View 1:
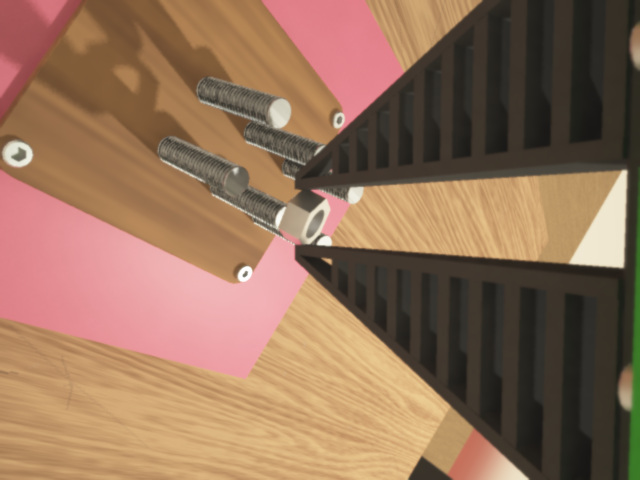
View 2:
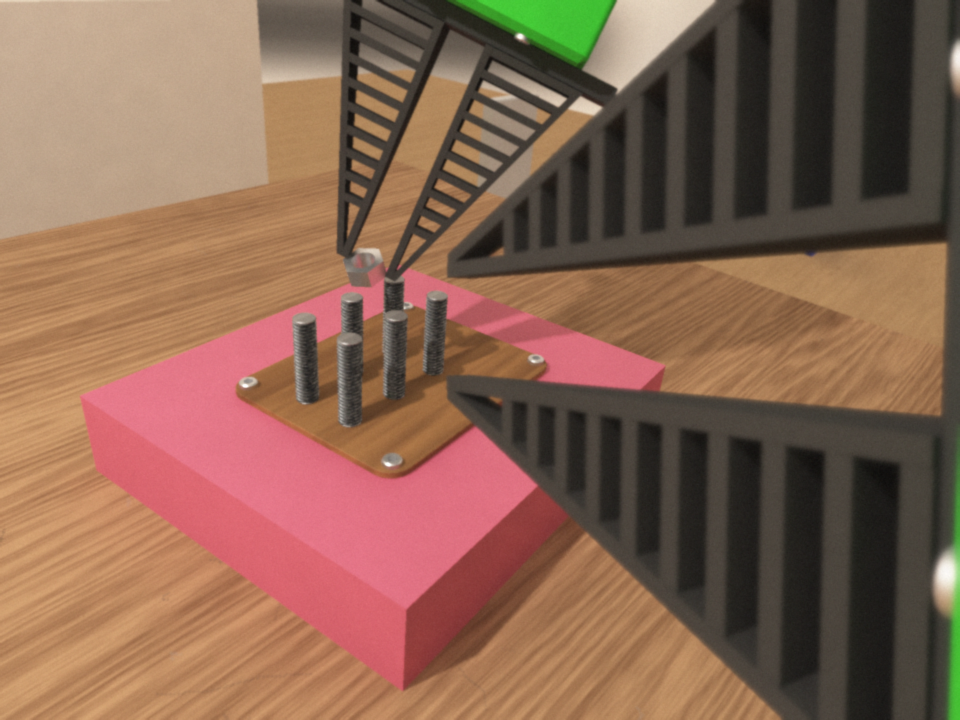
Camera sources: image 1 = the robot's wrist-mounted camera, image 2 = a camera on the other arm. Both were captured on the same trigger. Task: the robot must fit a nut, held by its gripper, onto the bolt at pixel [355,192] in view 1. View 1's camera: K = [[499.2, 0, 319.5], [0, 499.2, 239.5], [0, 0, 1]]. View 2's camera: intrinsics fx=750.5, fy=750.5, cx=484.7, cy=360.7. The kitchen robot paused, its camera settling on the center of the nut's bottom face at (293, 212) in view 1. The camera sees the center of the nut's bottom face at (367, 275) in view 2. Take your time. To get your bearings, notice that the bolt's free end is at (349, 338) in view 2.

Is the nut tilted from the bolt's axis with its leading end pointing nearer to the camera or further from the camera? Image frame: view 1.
Nearer
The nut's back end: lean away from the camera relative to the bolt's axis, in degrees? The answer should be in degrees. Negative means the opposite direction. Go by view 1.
19
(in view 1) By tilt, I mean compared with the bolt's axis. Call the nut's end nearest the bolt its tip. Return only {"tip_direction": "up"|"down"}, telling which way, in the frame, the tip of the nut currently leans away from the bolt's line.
{"tip_direction": "up"}
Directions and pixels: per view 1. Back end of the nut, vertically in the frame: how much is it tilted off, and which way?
4°, down
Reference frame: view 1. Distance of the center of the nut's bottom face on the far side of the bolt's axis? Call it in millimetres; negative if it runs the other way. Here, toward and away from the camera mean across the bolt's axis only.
-31
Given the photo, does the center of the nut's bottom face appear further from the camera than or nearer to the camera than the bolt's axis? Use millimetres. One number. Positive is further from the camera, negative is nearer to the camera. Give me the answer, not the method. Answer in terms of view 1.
-31
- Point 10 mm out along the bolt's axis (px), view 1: (380, 202)
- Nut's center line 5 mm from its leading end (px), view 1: (309, 221)
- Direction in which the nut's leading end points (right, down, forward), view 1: [-0.83, -0.47, 0.30]
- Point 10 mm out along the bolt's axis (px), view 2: (349, 309)
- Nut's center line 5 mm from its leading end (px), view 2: (364, 264)
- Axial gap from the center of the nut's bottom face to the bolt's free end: 7 mm
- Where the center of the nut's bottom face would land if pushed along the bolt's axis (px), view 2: (367, 292)
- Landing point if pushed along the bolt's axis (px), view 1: (277, 204)
